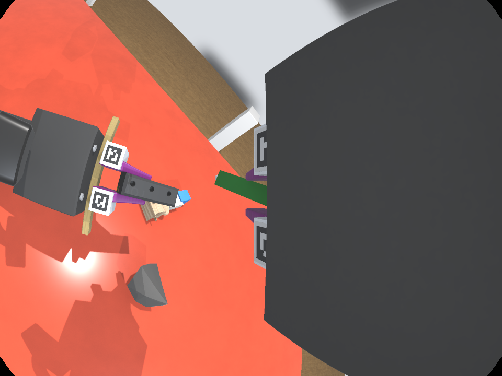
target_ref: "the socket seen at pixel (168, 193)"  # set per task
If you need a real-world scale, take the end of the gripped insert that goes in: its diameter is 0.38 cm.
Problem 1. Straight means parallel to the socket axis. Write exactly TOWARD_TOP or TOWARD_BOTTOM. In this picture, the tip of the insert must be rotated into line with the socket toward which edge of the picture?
TOWARD_BOTTOM

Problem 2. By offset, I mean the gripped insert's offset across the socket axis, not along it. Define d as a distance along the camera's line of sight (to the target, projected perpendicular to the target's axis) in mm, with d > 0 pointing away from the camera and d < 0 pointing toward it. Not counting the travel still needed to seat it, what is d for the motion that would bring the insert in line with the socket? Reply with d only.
3.5

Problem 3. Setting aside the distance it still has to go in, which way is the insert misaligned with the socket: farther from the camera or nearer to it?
Nearer

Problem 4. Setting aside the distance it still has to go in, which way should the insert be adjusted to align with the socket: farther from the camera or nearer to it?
Farther

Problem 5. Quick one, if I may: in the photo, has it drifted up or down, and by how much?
Up, 17.3 mm

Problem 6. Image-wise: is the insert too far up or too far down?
Too far up
